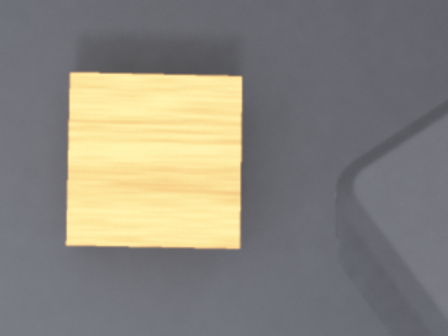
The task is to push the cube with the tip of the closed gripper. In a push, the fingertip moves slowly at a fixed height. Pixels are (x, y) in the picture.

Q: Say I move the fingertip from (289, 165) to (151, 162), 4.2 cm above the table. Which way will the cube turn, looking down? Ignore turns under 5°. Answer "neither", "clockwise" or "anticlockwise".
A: neither
